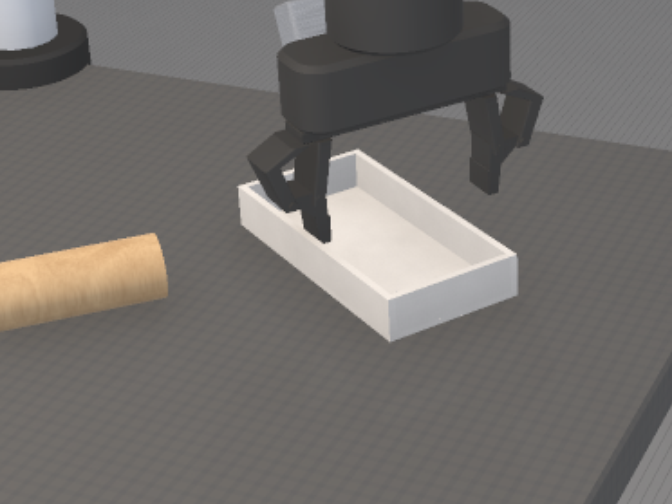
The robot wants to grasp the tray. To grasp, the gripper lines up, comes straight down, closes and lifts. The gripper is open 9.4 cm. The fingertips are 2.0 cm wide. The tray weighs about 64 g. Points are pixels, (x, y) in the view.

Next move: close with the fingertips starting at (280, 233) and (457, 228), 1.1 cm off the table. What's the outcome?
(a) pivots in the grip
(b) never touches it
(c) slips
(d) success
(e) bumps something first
e
